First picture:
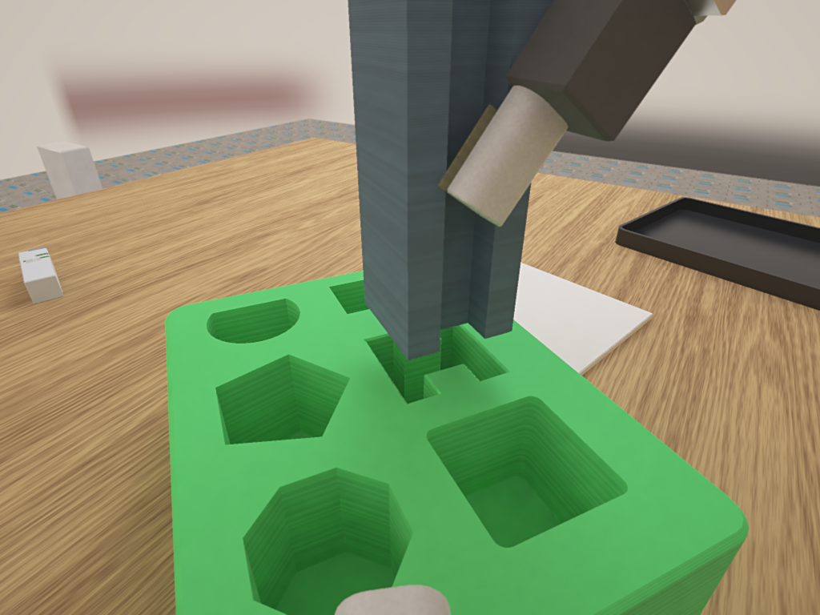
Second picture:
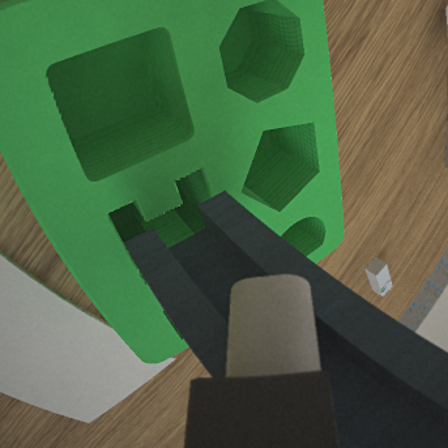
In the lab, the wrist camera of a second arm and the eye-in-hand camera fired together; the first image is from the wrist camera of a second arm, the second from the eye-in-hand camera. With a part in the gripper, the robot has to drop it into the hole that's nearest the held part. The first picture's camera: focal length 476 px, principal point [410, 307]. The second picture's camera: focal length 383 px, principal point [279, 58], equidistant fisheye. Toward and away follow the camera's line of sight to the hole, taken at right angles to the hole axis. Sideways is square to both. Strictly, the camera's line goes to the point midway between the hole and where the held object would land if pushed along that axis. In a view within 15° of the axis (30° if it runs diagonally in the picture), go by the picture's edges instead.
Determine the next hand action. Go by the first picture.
It's lined up and straight, so slide it straight in.
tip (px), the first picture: [434, 319]
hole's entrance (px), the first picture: [433, 354]
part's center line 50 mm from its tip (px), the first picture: [439, 181]
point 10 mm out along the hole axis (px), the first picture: [434, 332]
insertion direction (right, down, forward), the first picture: [0.00, 0.86, 0.51]
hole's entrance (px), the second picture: [172, 229]
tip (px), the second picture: [190, 252]
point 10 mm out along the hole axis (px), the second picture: [183, 243]
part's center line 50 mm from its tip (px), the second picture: [275, 346]
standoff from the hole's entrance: 15.9 mm
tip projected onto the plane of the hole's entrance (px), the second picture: [172, 229]
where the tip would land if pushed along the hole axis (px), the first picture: [433, 354]

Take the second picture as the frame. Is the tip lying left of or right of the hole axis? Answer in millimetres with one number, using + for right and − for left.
0.0
